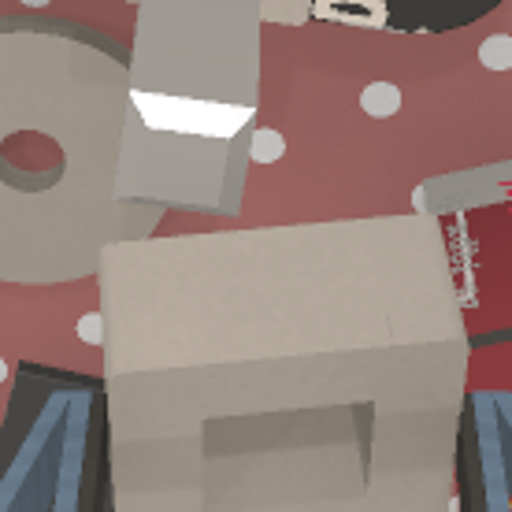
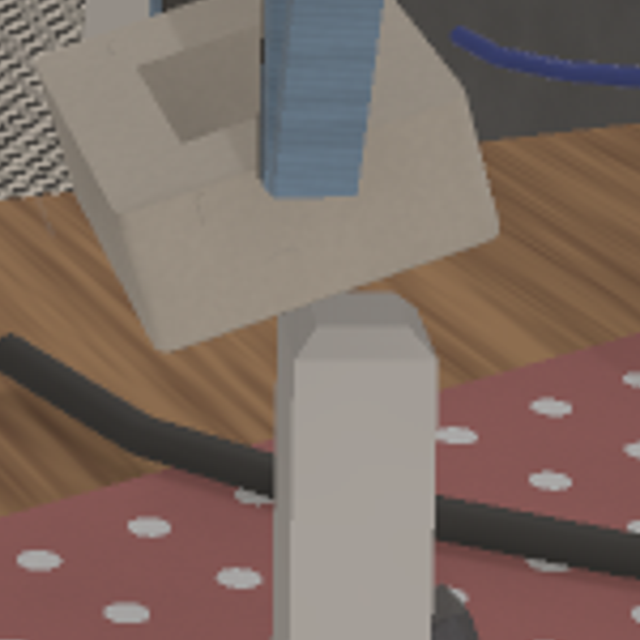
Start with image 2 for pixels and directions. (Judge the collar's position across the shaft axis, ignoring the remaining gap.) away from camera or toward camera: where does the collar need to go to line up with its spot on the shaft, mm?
away from camera, 9.2 mm

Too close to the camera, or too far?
Too close.

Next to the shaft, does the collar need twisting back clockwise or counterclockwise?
clockwise

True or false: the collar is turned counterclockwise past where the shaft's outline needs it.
True

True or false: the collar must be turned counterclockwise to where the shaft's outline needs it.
False

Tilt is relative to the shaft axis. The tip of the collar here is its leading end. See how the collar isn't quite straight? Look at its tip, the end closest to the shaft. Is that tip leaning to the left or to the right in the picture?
Right

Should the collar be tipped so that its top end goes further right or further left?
right

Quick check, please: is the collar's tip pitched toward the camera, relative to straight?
No

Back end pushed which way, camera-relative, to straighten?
Away from the camera.

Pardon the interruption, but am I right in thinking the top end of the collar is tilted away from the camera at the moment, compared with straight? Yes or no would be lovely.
No

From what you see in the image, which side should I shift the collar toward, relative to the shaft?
The right

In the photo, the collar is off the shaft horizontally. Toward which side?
The left side

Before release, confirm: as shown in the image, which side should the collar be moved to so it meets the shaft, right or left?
Right
